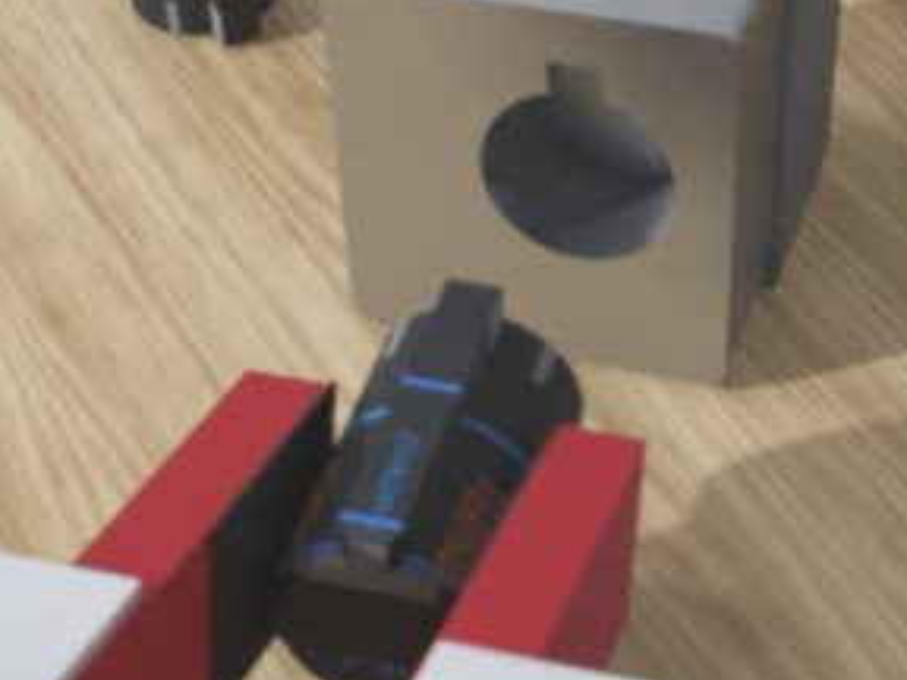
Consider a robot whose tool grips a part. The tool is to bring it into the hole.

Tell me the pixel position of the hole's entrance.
[576, 179]

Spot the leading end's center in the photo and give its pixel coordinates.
[482, 383]

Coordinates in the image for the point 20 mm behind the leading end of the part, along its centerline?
[432, 507]

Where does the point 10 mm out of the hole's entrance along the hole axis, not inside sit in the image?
[552, 228]

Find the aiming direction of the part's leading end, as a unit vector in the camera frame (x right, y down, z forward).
[0.29, -0.72, 0.63]

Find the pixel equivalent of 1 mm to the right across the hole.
8.1

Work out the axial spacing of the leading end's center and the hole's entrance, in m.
0.0343 m

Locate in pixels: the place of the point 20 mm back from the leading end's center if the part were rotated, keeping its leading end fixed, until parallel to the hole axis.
[424, 503]

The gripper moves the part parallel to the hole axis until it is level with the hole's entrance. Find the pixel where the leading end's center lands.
[570, 204]

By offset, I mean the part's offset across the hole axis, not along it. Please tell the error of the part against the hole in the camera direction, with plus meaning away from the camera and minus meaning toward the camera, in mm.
+4.0 mm

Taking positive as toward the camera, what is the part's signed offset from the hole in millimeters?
-4.0 mm

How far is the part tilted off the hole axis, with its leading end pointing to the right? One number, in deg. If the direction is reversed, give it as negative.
-3

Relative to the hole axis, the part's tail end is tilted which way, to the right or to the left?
Right

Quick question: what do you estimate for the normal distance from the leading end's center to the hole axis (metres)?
0.0041 m
